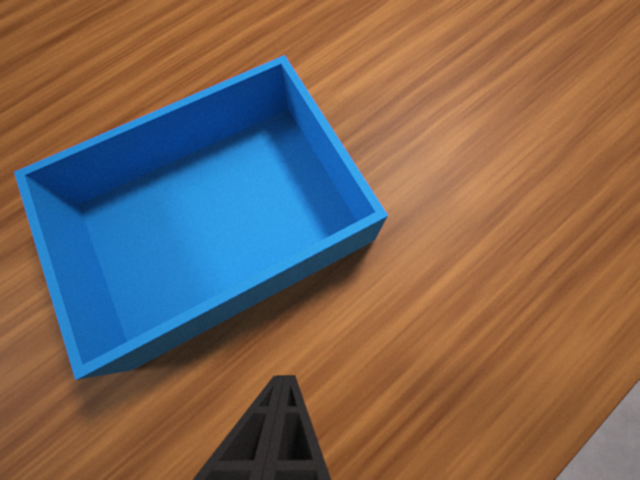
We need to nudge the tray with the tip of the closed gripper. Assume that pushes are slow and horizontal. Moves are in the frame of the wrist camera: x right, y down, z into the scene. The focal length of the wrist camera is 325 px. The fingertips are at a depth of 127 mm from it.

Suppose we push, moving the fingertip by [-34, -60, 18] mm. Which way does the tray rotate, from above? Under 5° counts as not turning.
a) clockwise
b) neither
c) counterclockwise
b
